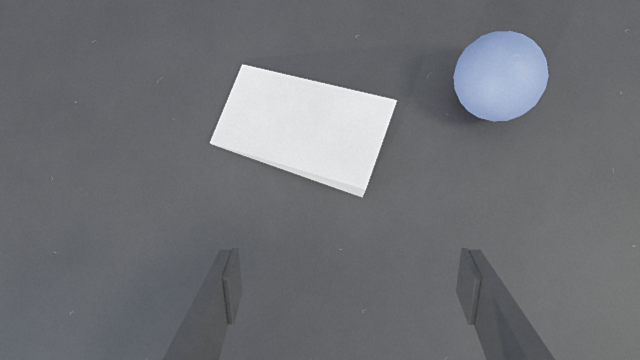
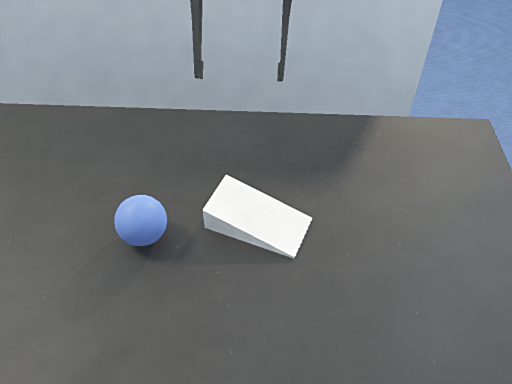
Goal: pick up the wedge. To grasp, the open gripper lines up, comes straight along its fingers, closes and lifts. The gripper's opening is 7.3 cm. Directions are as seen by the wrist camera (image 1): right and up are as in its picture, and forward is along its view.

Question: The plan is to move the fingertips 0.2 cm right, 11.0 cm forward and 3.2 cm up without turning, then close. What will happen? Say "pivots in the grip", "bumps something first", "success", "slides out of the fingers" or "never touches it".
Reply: slides out of the fingers

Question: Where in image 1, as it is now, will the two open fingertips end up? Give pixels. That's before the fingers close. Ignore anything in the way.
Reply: [275, 176] and [404, 176]

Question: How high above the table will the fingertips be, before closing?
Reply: 1.4 cm
